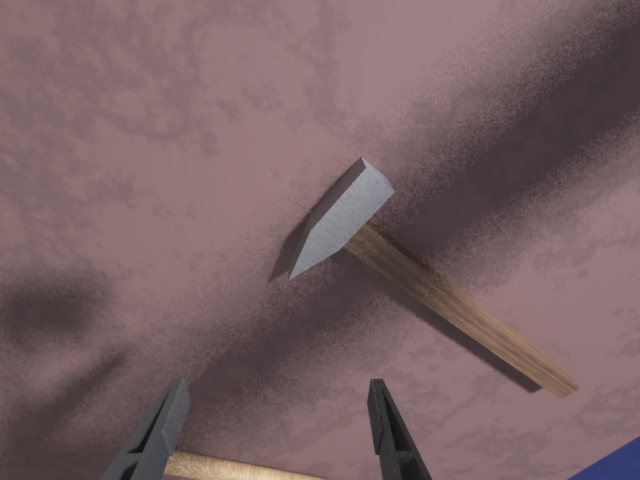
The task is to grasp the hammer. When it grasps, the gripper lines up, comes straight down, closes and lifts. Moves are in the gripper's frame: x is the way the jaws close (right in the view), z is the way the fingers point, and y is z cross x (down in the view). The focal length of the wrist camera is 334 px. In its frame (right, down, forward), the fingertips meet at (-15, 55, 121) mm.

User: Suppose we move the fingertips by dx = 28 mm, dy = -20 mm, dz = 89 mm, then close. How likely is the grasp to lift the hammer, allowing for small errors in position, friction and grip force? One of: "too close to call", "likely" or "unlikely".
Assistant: likely

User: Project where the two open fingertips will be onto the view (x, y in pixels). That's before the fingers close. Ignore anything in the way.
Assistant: (284, 227) and (398, 229)

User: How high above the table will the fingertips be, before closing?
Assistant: 13 mm
